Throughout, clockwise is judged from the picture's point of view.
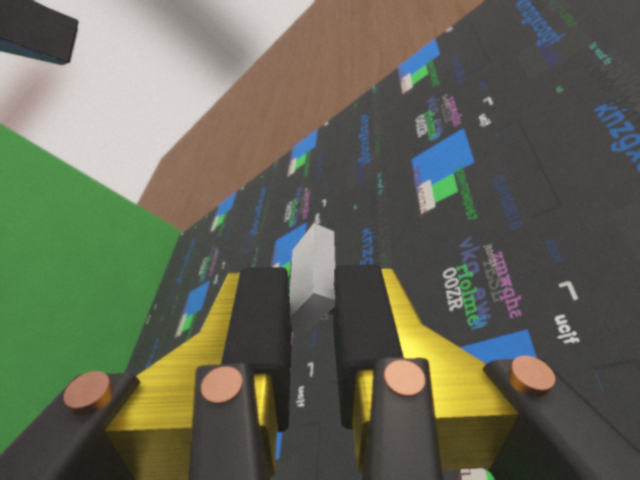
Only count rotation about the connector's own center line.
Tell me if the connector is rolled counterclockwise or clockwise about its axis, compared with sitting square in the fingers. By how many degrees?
30 deg clockwise
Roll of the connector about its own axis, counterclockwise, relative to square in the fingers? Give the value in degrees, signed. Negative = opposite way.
-30
